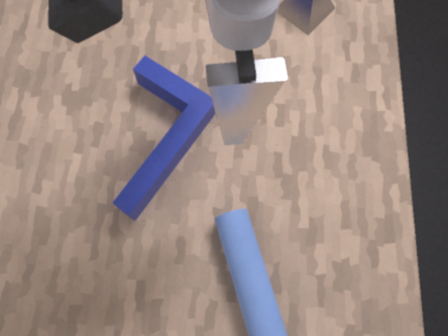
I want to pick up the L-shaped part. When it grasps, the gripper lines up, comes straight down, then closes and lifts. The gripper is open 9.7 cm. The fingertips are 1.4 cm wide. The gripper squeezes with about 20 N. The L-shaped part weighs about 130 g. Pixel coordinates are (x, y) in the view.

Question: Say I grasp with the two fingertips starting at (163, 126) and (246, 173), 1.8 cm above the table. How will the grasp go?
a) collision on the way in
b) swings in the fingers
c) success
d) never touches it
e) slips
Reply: c
